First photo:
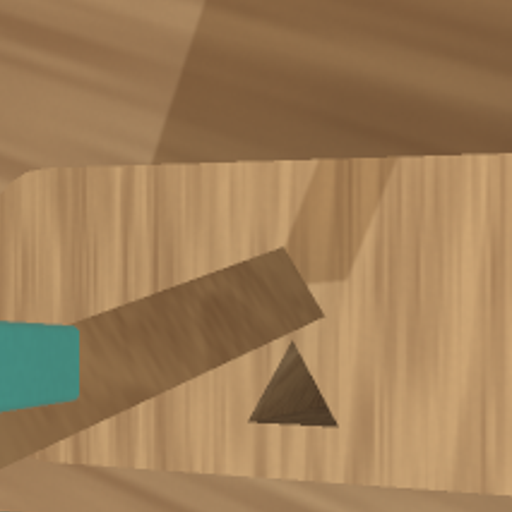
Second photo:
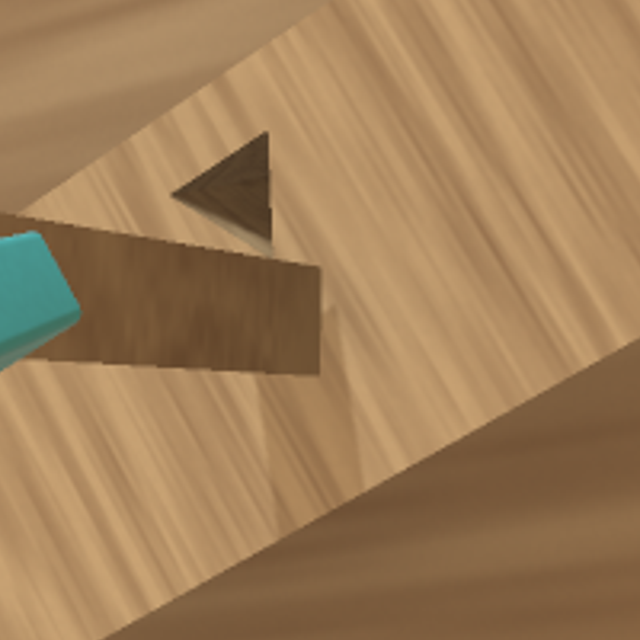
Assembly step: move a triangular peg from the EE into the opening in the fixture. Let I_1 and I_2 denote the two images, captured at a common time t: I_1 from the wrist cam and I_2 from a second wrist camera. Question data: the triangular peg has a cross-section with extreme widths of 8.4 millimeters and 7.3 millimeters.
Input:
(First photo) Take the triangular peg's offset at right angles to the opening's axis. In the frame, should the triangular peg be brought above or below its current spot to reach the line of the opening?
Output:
Below

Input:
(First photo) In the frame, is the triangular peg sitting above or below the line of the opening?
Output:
Above

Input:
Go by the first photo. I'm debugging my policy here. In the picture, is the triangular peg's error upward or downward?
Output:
Upward

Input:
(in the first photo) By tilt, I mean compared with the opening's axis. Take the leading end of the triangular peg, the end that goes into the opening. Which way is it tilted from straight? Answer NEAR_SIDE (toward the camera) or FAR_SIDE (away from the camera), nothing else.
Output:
NEAR_SIDE

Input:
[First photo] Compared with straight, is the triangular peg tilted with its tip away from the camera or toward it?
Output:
It's tilted with its tip toward the camera.

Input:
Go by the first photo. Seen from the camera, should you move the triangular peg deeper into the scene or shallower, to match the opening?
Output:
Deeper

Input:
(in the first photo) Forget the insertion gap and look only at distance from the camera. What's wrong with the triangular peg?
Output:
Too close to the camera.

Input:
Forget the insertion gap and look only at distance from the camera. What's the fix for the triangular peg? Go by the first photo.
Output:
Move it away from the camera.

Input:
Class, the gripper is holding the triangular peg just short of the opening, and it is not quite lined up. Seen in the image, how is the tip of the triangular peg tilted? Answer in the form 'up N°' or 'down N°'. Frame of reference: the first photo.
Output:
up 9°

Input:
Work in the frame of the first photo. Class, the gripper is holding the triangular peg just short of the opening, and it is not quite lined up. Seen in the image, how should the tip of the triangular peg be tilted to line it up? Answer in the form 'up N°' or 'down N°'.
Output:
down 9°

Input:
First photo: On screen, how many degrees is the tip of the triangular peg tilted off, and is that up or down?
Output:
9°, up
